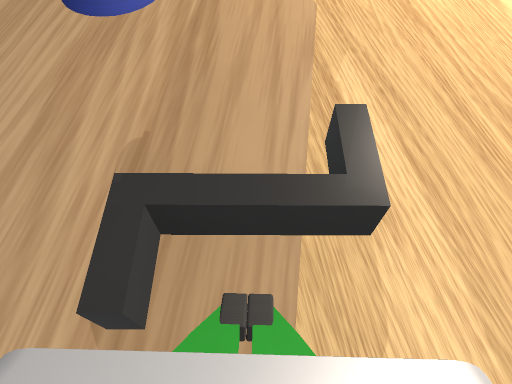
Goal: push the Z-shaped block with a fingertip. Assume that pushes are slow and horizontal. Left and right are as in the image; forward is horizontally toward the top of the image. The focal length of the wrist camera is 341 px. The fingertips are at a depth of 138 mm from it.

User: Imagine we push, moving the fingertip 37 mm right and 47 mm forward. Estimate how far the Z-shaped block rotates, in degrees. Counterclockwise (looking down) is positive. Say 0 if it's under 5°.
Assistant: 10
